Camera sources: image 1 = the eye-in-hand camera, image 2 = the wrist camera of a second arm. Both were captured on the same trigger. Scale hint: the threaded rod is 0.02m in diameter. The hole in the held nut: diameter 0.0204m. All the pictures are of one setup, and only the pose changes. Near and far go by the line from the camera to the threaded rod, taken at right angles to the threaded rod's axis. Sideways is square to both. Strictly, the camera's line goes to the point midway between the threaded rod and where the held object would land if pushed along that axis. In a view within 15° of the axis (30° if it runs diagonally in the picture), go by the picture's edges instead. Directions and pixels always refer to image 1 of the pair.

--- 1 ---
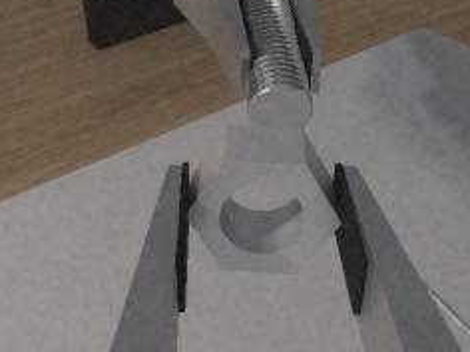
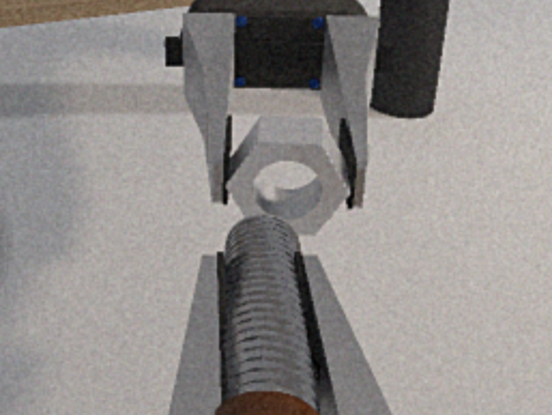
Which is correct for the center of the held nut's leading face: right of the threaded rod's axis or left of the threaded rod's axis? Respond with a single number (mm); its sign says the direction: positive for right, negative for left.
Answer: -7.2
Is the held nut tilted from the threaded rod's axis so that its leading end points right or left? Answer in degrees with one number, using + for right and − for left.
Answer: 2
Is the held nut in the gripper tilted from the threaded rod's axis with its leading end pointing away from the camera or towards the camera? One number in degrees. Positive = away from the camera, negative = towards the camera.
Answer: 9
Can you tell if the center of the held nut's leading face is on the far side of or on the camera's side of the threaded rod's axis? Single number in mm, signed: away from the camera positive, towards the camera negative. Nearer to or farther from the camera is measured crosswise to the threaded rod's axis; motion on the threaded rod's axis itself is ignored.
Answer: -3.4
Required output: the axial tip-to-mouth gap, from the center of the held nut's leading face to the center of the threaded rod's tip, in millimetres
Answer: 30.8

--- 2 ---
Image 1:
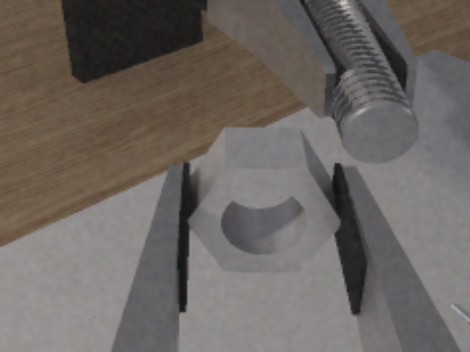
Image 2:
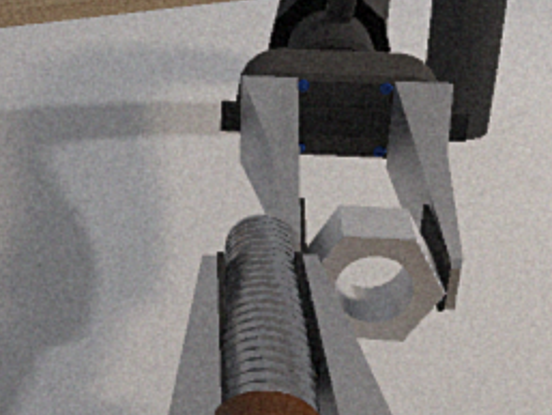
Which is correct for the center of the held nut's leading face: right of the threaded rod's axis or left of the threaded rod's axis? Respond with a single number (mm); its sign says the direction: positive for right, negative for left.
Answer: -32.2
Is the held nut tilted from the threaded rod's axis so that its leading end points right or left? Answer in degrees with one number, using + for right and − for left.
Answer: 1
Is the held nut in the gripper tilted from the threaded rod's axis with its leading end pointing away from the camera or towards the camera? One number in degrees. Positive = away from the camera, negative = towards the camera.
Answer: 3
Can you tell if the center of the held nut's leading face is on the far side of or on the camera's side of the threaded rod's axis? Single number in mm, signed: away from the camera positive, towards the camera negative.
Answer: 3.3
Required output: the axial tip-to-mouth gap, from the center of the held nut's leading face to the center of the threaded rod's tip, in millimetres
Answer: 1.2

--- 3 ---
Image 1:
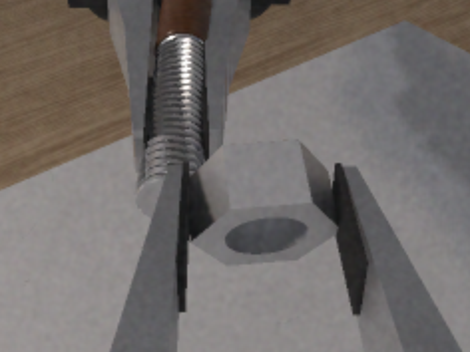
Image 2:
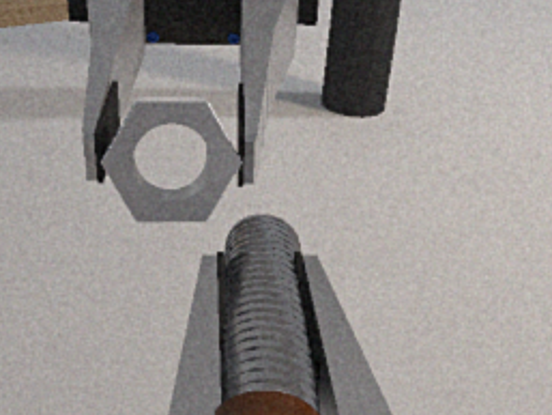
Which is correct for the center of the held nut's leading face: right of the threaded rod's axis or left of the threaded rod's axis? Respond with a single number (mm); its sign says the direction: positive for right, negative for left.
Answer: 23.5
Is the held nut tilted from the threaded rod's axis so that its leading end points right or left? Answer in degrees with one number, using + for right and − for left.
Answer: -8
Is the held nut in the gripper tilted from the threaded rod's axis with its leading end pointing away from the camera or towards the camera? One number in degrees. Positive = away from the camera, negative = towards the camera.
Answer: -13
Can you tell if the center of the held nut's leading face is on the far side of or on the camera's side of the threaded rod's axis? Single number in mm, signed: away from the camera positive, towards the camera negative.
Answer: -20.4
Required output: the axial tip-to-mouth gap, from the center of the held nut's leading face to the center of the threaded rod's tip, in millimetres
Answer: 6.8

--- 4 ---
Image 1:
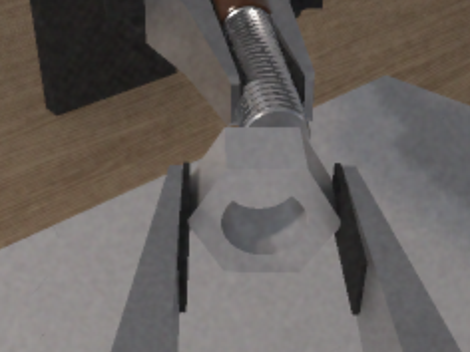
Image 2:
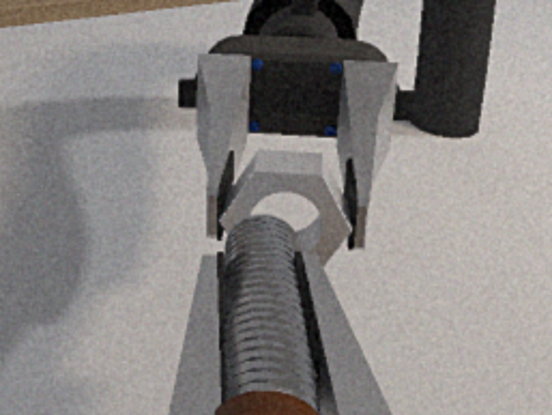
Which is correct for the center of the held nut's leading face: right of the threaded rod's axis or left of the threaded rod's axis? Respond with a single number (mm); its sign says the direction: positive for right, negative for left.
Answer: -6.8
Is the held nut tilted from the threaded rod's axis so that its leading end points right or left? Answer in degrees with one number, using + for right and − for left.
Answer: 4
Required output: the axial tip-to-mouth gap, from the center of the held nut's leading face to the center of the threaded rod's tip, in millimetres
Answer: 15.2

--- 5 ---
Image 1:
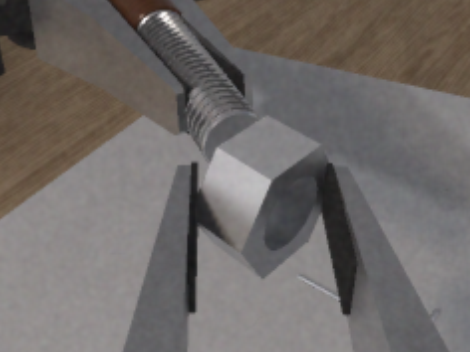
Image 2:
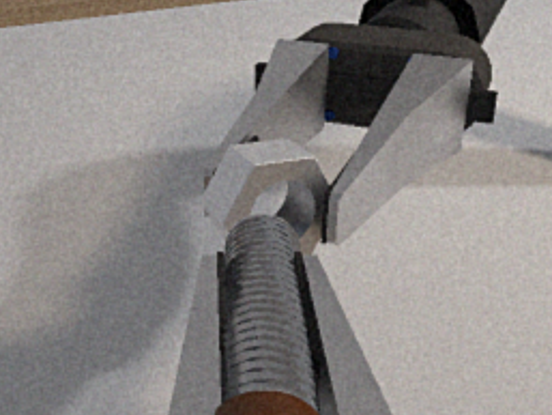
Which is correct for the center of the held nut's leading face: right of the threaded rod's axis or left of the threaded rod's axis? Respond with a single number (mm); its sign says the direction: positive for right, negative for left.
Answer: -4.7
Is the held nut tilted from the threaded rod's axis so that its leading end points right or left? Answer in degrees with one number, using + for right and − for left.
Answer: -21
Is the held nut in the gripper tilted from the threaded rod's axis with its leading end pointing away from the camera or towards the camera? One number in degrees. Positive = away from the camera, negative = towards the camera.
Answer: -14
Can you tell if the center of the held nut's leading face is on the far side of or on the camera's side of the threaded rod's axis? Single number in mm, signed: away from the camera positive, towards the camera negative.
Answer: -3.7
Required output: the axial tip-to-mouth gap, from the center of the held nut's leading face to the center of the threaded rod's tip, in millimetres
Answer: 17.2

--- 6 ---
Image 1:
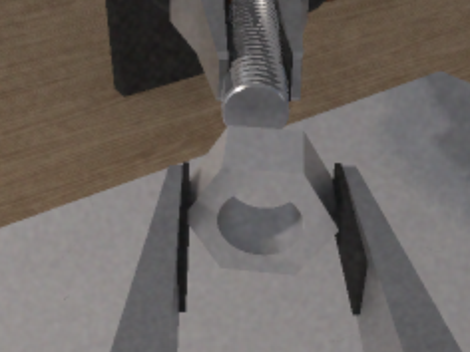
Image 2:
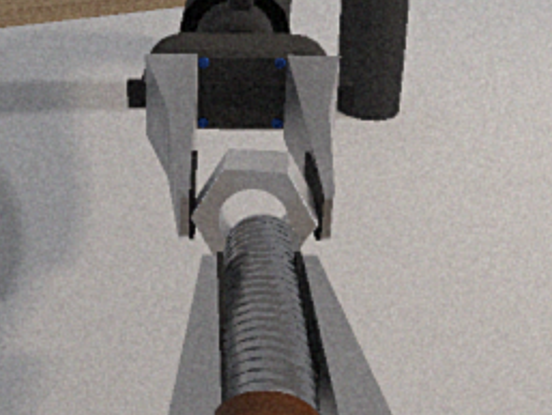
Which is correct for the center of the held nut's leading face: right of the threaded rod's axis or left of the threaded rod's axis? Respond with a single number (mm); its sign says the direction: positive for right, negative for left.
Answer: 2.0
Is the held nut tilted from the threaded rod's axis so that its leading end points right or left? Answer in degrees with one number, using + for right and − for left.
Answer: 3
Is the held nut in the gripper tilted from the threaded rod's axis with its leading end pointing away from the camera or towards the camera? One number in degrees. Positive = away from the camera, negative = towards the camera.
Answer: 0
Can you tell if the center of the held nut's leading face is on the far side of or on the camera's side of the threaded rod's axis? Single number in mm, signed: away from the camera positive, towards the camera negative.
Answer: 4.5
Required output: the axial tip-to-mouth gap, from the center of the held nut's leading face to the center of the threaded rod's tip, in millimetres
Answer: 23.2
